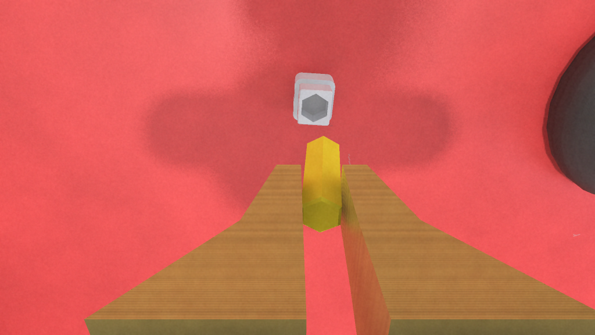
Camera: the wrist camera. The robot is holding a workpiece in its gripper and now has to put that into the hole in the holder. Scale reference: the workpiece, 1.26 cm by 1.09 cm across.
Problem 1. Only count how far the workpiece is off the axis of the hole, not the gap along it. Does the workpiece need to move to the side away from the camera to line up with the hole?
No

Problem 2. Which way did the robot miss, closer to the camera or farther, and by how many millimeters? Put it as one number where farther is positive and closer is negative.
+1.0 mm
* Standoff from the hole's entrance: 41.0 mm
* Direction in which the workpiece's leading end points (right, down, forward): [0.08, -0.54, 0.84]

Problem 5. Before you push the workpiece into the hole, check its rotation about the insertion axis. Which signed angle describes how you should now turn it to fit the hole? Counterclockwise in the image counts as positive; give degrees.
-4°

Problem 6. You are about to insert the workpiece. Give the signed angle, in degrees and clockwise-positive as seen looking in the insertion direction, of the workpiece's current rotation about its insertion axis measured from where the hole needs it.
-4°

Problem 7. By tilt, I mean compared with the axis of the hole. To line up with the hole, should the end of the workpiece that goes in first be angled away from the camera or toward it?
away

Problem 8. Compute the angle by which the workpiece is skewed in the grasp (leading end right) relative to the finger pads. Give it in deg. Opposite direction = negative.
4

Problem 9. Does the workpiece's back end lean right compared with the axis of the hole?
No
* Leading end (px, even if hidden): [322, 150]
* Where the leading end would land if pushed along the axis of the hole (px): [316, 110]
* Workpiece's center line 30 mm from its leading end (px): [321, 205]
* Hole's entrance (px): [314, 108]
